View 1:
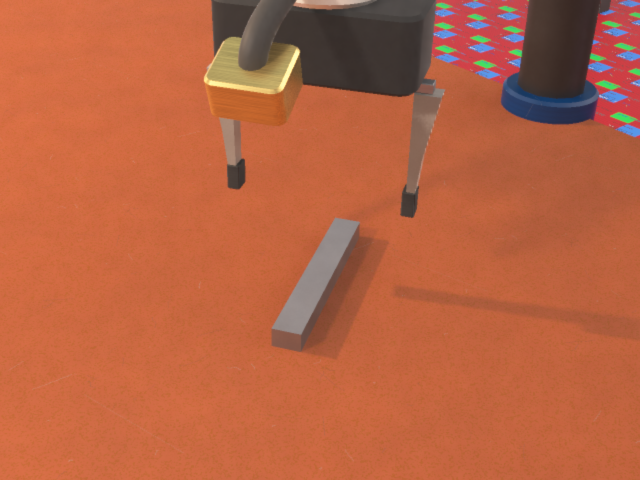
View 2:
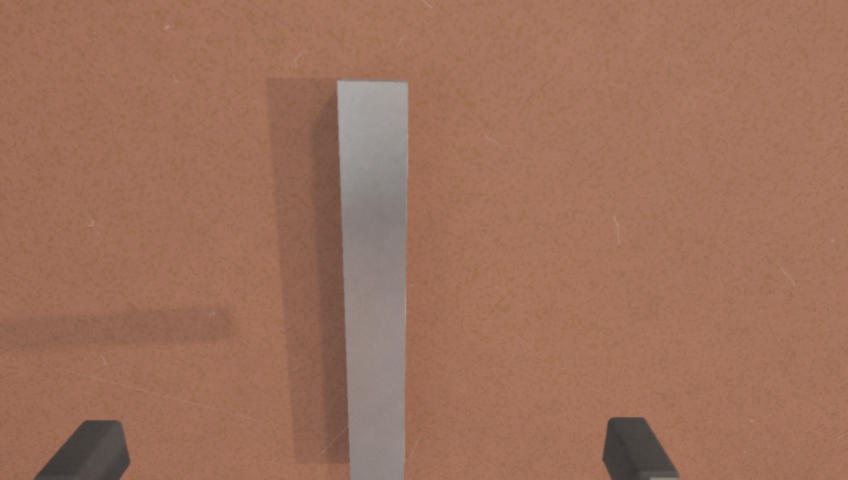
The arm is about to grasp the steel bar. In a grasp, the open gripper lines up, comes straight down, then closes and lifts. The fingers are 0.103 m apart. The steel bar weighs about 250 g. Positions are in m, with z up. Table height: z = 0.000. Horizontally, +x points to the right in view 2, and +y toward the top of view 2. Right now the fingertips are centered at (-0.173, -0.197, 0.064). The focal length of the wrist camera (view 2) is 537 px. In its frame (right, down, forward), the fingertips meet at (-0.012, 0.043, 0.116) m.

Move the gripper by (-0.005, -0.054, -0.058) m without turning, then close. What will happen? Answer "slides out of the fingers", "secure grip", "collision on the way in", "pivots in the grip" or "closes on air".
secure grip

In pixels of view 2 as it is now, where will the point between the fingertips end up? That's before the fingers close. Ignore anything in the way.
(373, 451)
